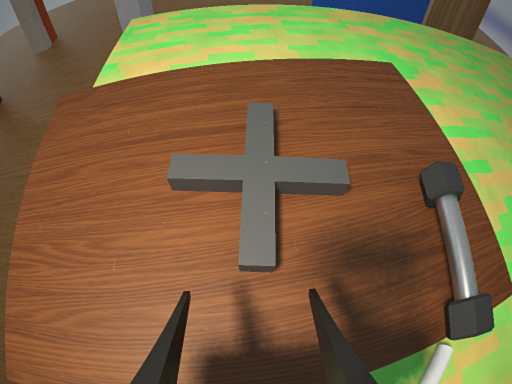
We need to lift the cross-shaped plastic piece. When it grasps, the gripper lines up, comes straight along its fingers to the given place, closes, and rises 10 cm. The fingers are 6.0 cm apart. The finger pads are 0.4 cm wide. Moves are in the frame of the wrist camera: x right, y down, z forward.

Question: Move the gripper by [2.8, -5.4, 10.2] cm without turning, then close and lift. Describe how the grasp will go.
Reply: A finger hits the cross-shaped plastic piece on the way in.

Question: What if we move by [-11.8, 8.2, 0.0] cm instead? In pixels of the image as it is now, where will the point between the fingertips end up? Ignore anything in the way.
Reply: [84, 380]

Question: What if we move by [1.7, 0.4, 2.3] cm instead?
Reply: [279, 285]

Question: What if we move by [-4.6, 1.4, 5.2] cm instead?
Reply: [187, 282]

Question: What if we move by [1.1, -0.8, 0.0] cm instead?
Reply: [272, 279]
